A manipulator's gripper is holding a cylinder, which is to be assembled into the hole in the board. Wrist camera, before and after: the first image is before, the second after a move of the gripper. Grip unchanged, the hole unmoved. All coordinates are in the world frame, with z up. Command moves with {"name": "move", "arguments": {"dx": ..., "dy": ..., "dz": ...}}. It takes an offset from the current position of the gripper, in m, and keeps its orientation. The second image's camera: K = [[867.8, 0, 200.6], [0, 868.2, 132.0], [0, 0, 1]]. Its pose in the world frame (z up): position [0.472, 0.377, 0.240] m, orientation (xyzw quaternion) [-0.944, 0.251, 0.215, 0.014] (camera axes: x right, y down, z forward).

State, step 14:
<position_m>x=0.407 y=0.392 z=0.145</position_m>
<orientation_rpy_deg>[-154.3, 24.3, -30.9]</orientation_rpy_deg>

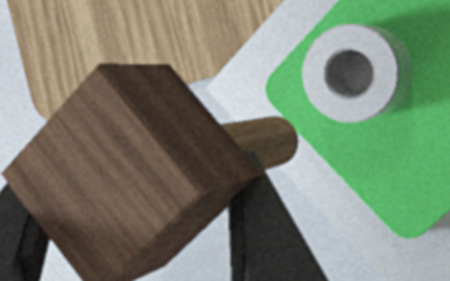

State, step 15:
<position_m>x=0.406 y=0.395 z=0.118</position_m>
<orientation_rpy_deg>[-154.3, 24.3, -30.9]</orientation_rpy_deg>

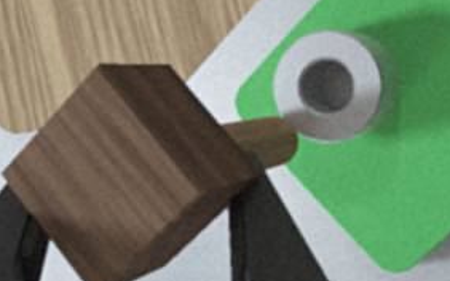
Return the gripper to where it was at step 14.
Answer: {"name": "move", "arguments": {"dx": 0.001, "dy": -0.003, "dz": 0.027}}
